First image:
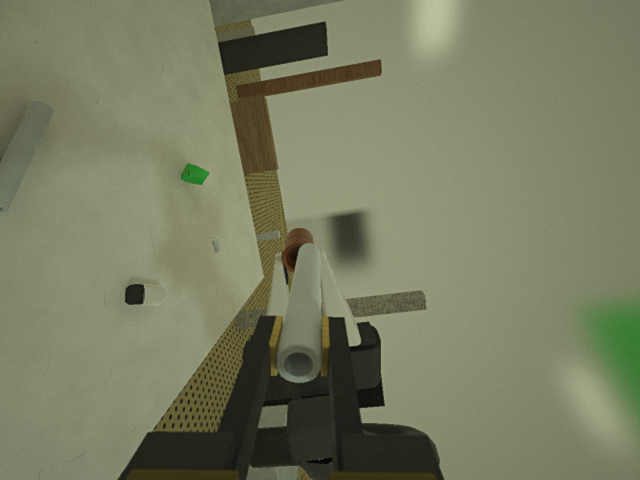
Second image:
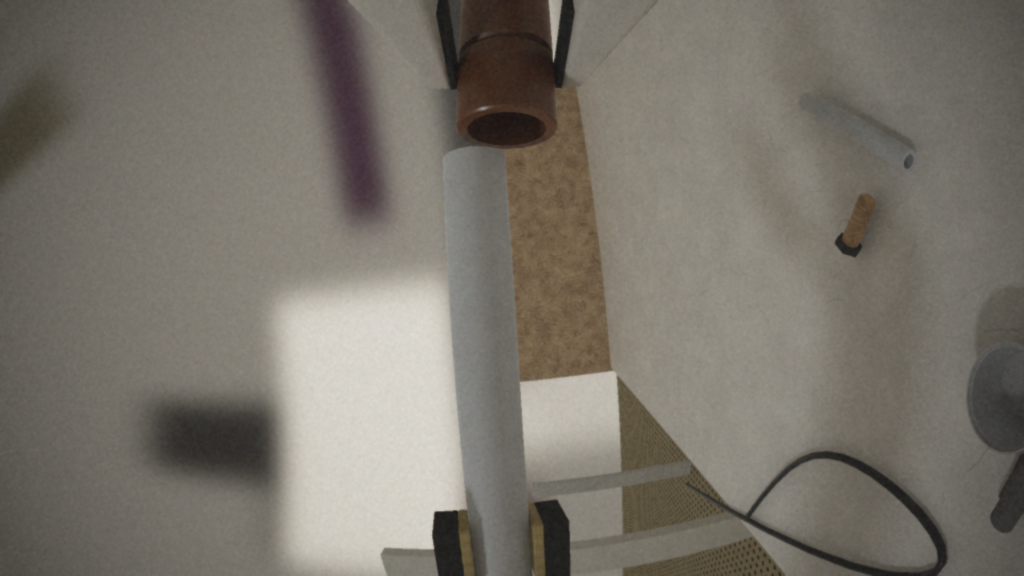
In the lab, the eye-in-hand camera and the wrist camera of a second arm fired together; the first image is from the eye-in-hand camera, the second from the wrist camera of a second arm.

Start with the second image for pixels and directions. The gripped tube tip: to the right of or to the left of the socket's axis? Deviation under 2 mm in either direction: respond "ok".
left
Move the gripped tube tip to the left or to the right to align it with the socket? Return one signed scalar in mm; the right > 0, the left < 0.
+7.0
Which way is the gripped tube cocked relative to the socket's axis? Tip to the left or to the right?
left
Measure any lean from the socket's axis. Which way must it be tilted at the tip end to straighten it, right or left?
right
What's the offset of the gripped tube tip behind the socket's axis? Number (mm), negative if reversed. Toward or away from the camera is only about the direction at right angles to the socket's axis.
+4.7
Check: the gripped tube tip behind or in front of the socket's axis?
behind
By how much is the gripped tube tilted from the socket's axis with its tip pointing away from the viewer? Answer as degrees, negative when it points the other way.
-1
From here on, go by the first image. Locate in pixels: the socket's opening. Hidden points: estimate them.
(298, 258)
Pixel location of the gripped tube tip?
(309, 253)
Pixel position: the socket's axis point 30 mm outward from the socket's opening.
(298, 278)
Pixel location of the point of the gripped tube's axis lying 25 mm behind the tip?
(307, 268)
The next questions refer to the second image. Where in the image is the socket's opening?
(506, 130)
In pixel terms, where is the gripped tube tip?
(474, 158)
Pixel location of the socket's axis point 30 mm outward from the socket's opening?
(508, 270)
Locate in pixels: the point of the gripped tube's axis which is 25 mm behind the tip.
(480, 271)
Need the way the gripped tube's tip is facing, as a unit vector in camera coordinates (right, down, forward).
[-0.06, -1.00, 0.05]
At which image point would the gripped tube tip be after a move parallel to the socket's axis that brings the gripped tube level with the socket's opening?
(474, 139)
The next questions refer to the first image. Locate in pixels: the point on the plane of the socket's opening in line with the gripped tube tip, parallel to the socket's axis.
(309, 251)
